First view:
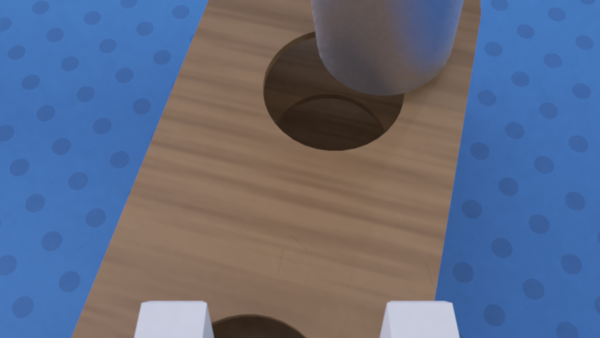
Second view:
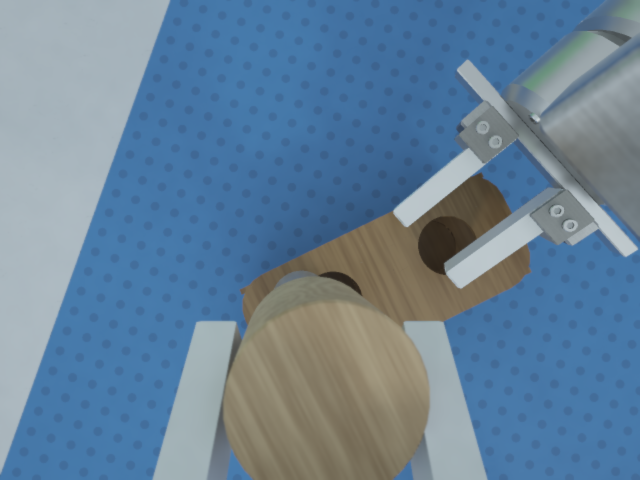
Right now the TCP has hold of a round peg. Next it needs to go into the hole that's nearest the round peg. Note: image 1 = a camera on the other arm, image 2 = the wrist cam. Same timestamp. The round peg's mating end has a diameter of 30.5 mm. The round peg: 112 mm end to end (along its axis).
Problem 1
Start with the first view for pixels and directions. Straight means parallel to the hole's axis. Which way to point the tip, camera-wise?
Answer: Toward the camera.

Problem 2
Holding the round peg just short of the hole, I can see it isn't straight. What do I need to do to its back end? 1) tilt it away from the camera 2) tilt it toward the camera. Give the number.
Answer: 1

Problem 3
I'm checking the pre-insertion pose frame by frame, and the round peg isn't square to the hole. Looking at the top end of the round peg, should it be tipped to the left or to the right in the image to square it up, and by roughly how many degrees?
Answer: To the right, about 5°

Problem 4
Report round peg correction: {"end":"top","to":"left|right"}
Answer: {"end":"top","to":"right"}

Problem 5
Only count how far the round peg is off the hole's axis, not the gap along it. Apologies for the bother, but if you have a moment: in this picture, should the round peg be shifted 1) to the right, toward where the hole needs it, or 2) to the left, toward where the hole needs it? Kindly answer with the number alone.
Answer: 2

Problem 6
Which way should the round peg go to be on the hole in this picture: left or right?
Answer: left

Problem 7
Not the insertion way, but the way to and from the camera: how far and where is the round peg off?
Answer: 13.6 mm too far from the camera

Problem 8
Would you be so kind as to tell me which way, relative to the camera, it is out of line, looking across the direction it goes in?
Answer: Away from the camera
